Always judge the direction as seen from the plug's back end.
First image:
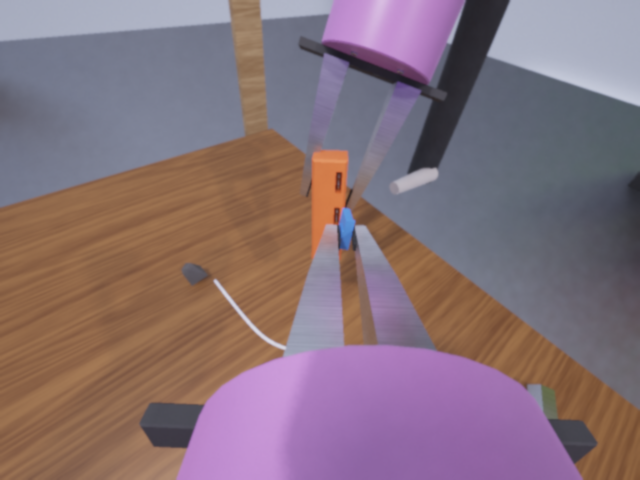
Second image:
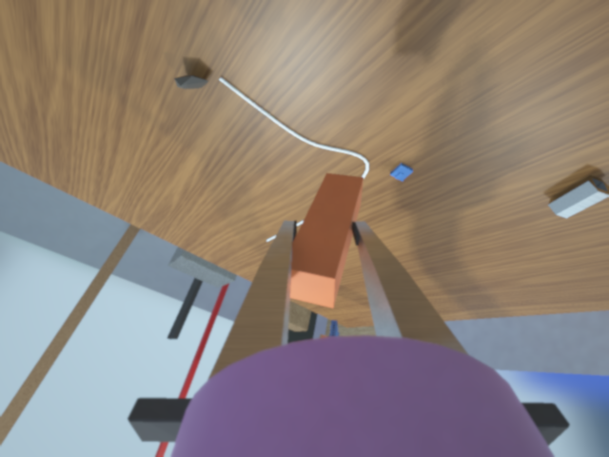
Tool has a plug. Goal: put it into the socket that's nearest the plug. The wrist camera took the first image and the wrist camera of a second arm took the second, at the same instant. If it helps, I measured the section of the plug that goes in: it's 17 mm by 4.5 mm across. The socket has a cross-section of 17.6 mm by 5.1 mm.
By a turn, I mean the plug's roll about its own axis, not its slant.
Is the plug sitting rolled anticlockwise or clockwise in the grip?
clockwise
